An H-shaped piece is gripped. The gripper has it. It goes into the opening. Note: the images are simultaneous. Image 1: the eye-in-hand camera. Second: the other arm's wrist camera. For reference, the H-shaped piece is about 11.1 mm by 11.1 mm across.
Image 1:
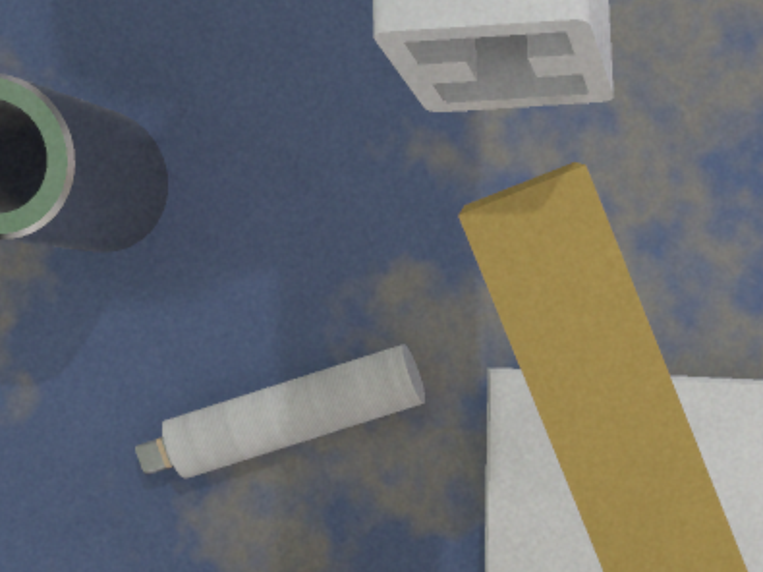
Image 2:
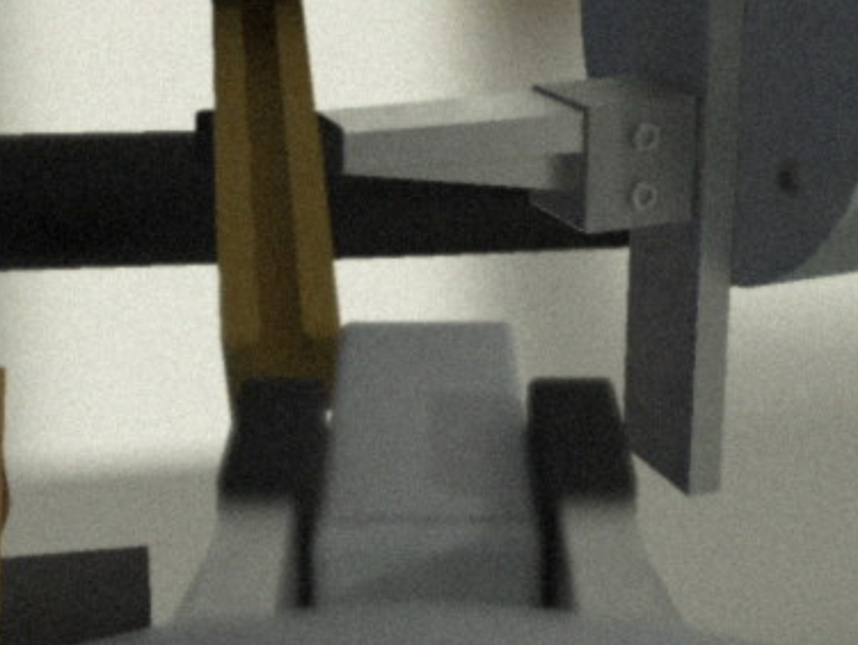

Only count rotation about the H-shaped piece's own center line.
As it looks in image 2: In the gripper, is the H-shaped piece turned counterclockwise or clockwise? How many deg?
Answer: 4° counterclockwise

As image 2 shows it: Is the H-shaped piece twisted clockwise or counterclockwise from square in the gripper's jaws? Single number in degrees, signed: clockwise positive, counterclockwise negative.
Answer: -4

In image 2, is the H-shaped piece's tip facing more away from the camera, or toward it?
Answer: toward

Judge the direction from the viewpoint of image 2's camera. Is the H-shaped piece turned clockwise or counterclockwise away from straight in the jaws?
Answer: counterclockwise
